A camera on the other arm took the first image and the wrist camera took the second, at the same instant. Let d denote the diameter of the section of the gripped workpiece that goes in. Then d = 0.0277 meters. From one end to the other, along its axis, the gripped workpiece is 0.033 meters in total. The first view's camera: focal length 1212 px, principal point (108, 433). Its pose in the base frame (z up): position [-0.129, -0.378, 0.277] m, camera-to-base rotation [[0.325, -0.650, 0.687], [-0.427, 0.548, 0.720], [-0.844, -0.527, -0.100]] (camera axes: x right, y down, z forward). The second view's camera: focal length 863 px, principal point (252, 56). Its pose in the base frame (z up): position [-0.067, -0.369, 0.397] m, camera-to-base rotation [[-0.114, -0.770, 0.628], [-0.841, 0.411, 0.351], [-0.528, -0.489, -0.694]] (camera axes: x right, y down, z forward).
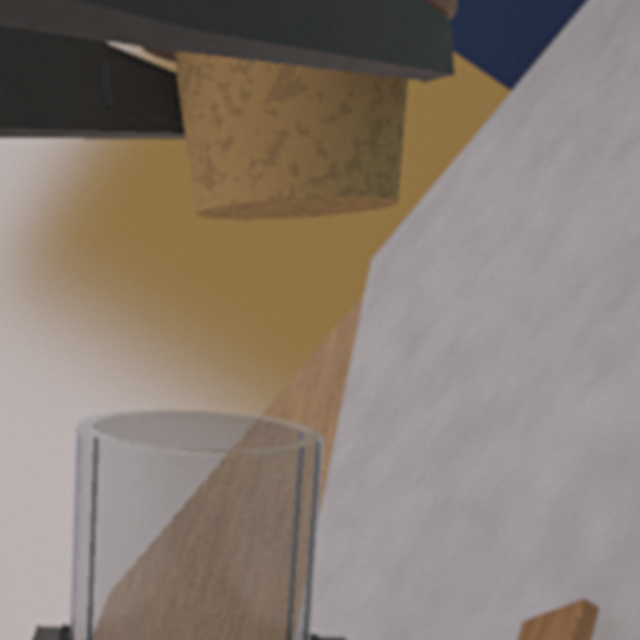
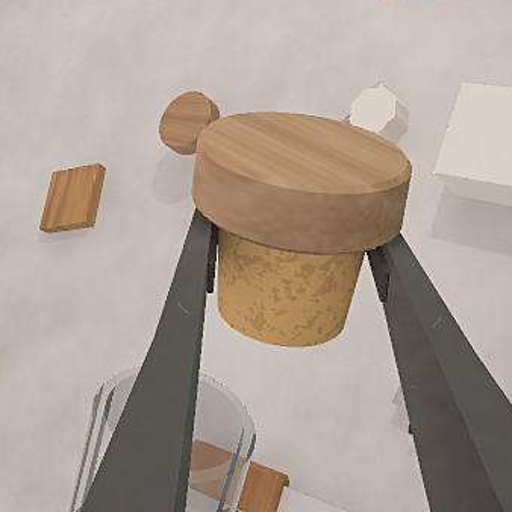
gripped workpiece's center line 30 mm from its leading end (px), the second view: (302, 161)
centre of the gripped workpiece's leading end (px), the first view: (296, 208)
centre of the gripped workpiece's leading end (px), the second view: (281, 310)
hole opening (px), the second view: (175, 417)
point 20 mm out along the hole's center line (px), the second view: (198, 331)
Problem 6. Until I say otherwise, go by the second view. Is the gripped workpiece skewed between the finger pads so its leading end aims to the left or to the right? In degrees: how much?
left, 4°
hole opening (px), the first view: (198, 429)
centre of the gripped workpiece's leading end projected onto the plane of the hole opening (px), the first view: (281, 445)
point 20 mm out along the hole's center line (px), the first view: (206, 279)
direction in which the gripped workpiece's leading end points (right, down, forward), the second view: [-0.12, 0.96, 0.24]
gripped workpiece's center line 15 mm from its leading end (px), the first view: (292, 84)
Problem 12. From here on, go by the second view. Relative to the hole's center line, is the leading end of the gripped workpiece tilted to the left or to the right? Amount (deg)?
right, 7°
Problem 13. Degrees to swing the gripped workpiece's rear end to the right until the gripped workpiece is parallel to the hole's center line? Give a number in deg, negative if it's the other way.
7
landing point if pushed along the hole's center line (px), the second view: (243, 438)
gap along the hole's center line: 30 mm
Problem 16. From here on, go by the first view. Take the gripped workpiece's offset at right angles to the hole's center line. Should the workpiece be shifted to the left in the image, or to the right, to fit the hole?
It should be shifted to the left.
